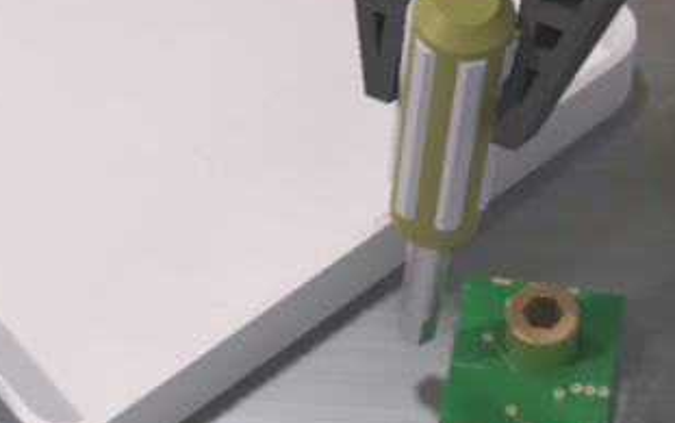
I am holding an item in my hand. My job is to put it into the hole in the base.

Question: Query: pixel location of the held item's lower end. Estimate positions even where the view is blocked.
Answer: (416, 330)

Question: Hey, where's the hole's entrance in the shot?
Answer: (542, 312)

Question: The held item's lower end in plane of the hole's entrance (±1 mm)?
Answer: yes

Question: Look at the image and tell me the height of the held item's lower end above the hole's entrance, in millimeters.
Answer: 0.4

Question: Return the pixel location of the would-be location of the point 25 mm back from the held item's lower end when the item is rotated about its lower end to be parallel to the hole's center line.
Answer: (415, 257)

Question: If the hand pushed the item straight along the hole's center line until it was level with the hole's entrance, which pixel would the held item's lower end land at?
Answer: (416, 331)

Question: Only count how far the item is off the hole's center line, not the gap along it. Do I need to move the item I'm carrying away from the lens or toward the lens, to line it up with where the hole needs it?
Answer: I need to move it away from the lens.

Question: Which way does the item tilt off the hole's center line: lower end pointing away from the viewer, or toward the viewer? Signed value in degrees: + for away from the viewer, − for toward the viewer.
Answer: 0

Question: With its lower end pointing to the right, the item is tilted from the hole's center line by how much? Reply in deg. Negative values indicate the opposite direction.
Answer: -5

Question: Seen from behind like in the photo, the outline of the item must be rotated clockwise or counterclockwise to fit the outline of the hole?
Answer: counterclockwise
